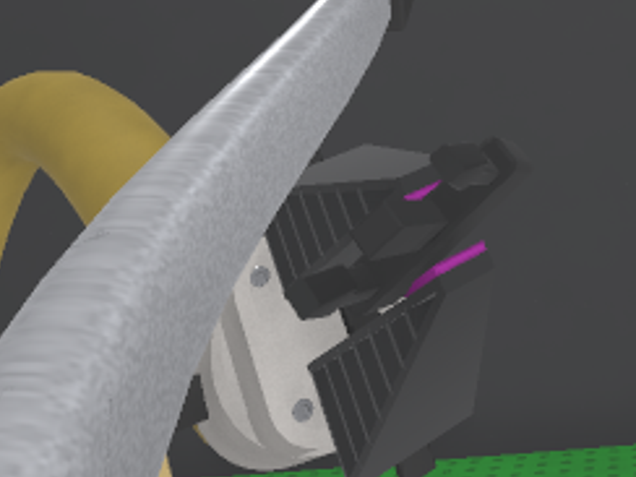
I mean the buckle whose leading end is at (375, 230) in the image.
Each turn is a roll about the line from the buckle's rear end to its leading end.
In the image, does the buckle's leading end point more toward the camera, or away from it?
Toward
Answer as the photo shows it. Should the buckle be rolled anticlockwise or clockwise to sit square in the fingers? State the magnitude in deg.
Clockwise, 14°
